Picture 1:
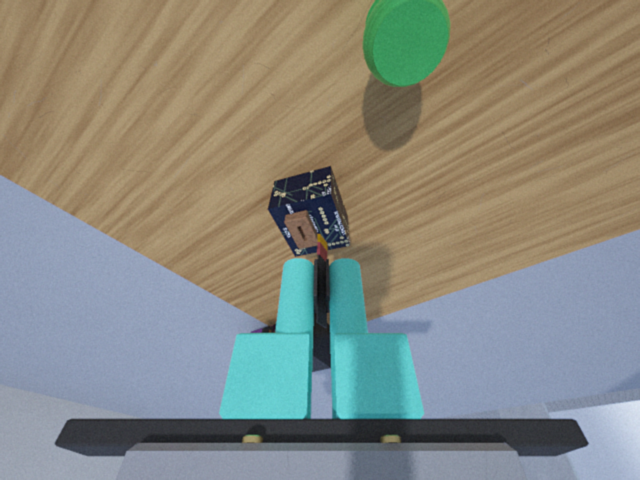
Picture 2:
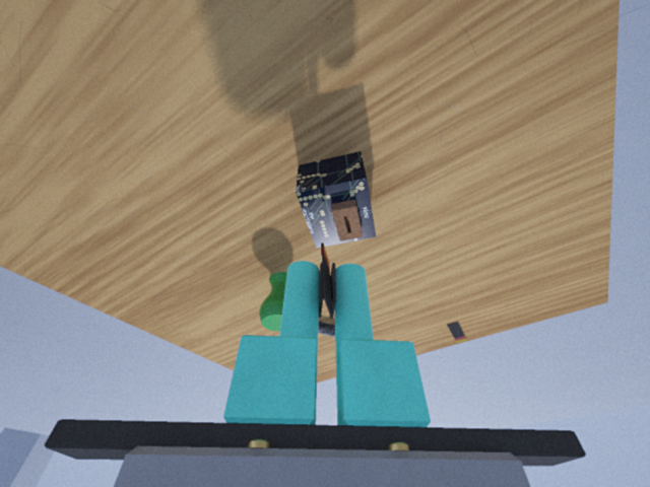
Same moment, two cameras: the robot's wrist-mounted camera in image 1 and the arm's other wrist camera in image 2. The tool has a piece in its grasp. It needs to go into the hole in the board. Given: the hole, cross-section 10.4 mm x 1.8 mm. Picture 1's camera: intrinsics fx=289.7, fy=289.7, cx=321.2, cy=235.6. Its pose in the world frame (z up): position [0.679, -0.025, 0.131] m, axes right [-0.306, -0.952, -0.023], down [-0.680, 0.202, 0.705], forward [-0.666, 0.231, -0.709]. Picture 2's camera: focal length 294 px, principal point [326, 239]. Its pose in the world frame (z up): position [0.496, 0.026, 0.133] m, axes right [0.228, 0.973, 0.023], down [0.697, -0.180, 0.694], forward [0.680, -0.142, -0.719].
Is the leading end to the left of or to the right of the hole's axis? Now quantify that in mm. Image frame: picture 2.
left, 11.3 mm
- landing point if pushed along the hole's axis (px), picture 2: [324, 235]
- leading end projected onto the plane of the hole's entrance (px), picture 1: [323, 223]
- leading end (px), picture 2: [325, 251]
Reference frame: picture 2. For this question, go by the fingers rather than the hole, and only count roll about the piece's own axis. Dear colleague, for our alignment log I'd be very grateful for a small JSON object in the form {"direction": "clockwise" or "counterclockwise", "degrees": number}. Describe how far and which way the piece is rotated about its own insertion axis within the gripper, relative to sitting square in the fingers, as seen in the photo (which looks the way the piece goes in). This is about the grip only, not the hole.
{"direction": "counterclockwise", "degrees": 21}
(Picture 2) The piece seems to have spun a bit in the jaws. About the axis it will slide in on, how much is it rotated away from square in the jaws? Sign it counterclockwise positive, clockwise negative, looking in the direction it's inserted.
21°
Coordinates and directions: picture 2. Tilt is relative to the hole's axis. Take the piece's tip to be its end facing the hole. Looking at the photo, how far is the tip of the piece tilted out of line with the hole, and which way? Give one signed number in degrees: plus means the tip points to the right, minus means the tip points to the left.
-2°
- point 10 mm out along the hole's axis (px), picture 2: [349, 239]
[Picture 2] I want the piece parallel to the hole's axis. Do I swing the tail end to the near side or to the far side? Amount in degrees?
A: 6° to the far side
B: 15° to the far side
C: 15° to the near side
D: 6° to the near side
B
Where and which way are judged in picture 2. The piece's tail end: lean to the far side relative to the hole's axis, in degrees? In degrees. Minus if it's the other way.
-15
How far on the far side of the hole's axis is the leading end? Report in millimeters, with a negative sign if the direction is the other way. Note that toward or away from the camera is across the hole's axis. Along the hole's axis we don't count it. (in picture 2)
5.8
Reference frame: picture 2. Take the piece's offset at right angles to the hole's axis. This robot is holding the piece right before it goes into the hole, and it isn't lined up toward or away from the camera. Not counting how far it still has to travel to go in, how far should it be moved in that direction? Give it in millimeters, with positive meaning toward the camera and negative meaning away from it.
+5.8 mm
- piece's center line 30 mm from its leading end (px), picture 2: [327, 293]
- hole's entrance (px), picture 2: [347, 225]
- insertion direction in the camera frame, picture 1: [0.02, -0.70, 0.71]
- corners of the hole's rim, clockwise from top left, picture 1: [296, 227], [300, 226], [307, 240], [304, 241]
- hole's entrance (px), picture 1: [302, 234]
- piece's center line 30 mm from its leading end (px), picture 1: [321, 304]
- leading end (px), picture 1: [322, 239]
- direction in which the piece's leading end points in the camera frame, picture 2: [-0.03, -0.48, 0.88]
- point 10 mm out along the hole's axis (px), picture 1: [300, 249]
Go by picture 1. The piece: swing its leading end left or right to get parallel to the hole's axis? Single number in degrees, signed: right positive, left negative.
2
